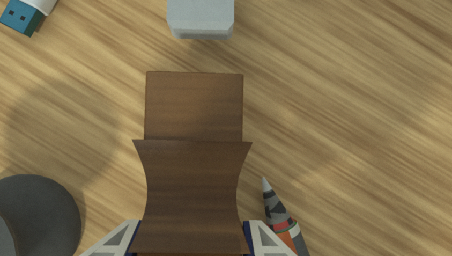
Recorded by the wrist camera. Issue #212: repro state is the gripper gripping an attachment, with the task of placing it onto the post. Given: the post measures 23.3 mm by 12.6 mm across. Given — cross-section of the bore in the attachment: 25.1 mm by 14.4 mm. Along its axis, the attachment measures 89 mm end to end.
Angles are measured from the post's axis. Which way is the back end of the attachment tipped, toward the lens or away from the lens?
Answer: Away from the lens
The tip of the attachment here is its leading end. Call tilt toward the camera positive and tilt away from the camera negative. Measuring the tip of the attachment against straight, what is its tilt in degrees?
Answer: +2°
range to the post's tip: 10.3 cm
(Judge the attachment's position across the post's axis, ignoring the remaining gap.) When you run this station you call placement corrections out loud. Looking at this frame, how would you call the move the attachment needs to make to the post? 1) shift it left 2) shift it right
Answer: 2
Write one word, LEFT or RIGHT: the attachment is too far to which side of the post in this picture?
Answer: LEFT
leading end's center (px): [197, 79]
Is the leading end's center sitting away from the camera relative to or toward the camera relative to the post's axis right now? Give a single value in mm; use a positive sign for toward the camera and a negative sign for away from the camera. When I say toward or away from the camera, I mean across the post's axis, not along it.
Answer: 6.5
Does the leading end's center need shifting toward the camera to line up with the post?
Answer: no
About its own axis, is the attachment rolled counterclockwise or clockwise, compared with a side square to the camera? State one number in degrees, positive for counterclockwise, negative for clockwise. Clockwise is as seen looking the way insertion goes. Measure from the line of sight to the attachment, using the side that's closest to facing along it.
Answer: 5
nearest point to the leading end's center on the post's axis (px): [200, 83]
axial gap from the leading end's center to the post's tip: 18.5 mm
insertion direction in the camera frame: [0.01, -1.00, 0.06]
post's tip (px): [201, 34]
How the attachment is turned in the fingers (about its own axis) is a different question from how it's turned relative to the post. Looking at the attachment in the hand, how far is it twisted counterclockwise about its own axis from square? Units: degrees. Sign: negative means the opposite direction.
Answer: 0
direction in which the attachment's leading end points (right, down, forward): [0.02, -1.00, 0.03]
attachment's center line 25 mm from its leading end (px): [195, 153]
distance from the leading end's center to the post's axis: 6.6 mm
